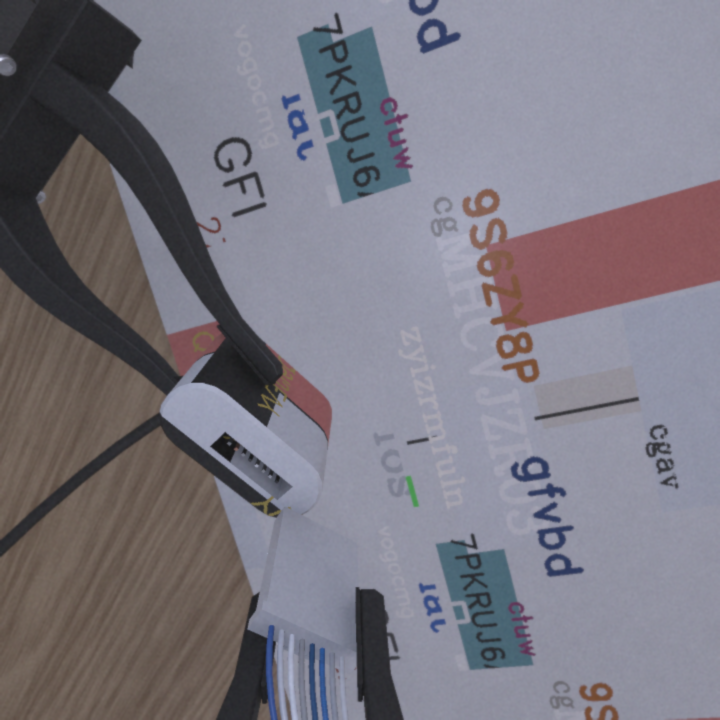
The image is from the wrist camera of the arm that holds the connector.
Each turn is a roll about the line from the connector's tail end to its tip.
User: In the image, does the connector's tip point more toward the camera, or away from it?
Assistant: away
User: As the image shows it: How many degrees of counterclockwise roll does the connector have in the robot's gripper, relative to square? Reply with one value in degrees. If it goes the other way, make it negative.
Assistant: -32
